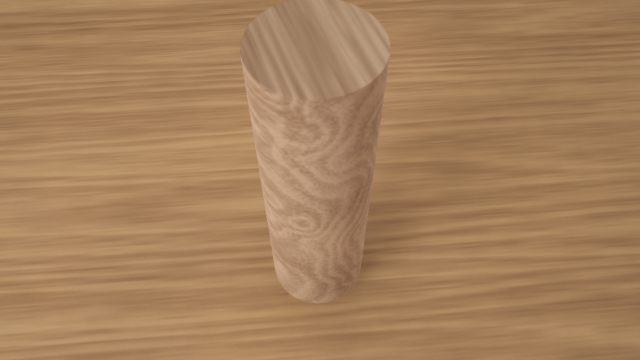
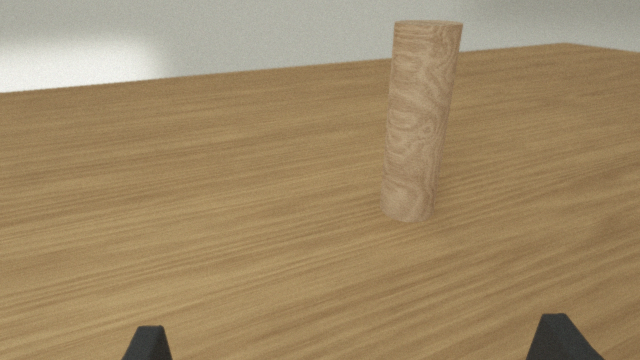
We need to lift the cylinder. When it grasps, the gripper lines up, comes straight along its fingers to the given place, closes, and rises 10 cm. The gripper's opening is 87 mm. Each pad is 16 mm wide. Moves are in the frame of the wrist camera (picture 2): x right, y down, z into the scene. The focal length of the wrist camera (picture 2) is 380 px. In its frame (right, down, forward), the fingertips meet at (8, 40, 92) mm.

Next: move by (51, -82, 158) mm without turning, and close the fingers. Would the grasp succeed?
Yes

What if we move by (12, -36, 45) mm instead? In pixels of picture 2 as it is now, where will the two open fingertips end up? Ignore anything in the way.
(254, 193) and (494, 188)

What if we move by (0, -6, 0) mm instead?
(171, 329) and (530, 318)
